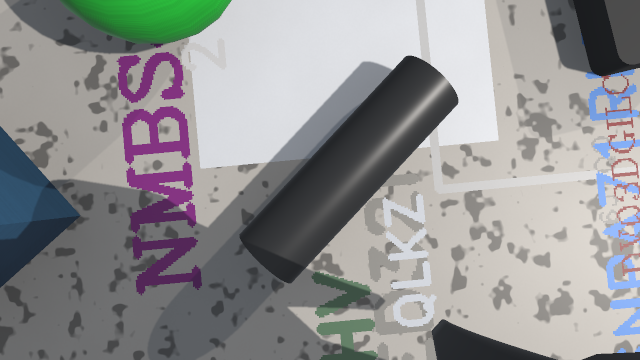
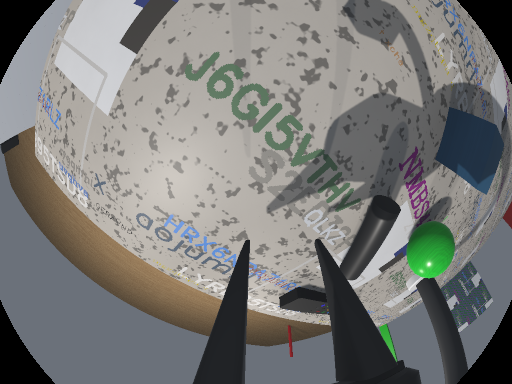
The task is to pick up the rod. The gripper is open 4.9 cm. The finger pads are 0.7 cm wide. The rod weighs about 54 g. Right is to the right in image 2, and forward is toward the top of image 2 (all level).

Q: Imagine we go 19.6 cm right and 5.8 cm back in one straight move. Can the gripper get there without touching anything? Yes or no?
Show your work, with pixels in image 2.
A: Path of the gripper's tip: [283, 242] to [415, 256]
Height above the table: 2.5 cm to 2.5 cm
After 5.7 cm, a finger hits the rod at [365, 249].
Answer: No
